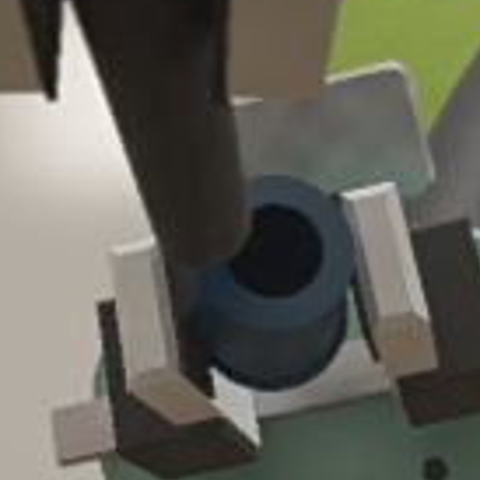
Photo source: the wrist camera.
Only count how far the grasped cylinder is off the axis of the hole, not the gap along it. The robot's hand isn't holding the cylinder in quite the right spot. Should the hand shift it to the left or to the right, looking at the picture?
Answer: It should shift it to the right.

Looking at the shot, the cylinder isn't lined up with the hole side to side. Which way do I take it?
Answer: Right

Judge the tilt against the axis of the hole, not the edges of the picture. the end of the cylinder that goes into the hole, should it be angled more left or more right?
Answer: left

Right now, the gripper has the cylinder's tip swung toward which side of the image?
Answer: Right
